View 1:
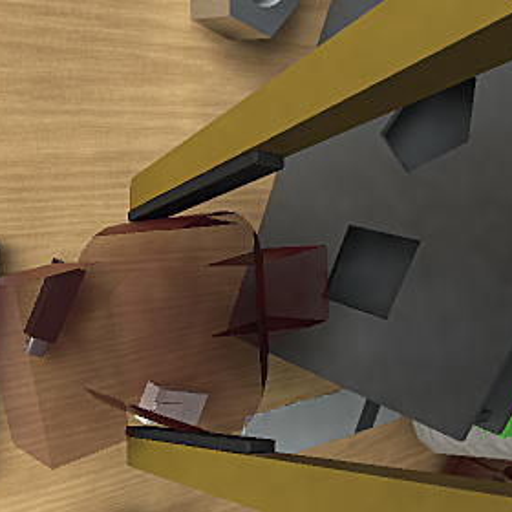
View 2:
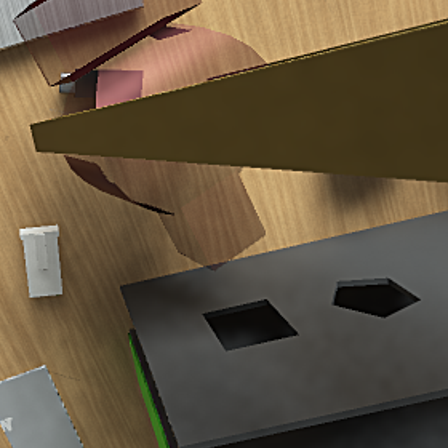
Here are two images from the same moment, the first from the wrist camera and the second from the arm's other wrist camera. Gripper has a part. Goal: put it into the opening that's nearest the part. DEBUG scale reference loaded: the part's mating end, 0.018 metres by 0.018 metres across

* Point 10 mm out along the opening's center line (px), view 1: (344, 269)
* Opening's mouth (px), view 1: (367, 271)
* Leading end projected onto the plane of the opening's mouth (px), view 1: (360, 285)
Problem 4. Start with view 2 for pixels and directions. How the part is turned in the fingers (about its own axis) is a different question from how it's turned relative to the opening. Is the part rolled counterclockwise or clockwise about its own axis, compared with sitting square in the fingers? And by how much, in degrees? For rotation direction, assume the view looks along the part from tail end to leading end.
Clockwise, 10.1 degrees
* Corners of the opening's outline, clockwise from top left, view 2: (201, 313), (266, 299), (299, 334), (225, 351)
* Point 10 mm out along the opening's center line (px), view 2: (243, 293)
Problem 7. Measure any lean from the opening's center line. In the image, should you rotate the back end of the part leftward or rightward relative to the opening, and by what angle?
Rightward, 15.3°
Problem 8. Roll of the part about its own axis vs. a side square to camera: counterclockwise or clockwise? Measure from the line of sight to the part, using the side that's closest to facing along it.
Counterclockwise
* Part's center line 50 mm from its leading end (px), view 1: (135, 334)
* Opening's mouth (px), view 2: (247, 323)
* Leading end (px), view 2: (221, 245)
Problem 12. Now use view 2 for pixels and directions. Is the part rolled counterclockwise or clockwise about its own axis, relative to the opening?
Counterclockwise
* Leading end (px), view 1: (297, 282)
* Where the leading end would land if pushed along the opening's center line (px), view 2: (233, 326)
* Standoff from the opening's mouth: 26 mm
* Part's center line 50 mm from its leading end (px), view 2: (142, 88)
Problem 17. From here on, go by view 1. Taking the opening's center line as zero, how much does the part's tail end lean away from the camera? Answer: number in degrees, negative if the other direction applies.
3.8
